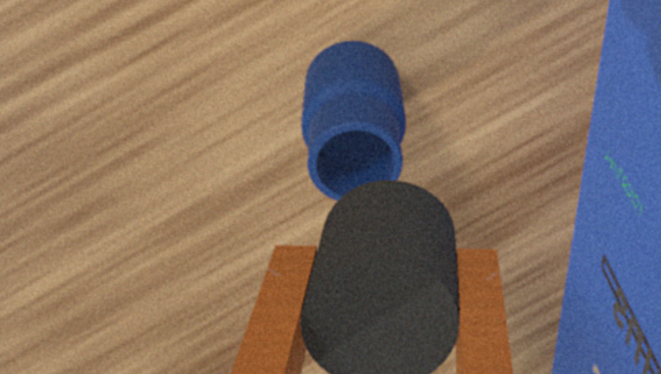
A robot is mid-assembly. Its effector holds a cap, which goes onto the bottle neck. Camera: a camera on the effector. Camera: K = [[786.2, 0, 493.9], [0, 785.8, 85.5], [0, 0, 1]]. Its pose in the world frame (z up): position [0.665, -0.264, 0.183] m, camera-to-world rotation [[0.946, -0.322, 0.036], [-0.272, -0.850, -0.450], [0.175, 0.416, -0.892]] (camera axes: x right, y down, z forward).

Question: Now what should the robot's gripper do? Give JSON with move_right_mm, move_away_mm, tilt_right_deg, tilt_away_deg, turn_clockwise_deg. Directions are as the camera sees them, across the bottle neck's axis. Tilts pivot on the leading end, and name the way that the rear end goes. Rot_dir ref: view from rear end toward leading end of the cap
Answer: {"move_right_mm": -5.5, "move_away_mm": -2.1, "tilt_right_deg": 6, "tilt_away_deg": 4, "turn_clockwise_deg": 0}
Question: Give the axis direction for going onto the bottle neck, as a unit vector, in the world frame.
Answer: [0.00, 0.00, -1.00]
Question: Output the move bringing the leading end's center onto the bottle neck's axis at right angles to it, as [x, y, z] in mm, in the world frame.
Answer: [-4.7, 3.6, 0.0]
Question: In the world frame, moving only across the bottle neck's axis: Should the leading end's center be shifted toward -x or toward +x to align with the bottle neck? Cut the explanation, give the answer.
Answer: -x
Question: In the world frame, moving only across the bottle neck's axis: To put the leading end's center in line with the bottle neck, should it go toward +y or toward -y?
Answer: +y
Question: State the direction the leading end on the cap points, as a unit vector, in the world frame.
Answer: [0.08, -0.09, -0.99]
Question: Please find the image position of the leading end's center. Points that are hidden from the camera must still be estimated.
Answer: x=389, y=237
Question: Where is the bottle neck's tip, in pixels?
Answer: x=355, y=164
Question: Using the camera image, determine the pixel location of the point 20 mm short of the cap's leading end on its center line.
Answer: x=382, y=306
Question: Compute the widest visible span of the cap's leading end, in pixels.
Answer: 133 px
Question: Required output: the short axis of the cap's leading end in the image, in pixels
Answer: 113 px
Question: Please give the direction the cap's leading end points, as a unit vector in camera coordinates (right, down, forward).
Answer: [-0.07, -0.36, 0.93]
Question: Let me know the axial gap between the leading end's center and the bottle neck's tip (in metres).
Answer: 0.024 m
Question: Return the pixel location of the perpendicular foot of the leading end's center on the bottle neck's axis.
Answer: x=358, y=231
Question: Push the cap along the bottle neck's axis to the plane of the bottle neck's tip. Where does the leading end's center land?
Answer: x=383, y=171
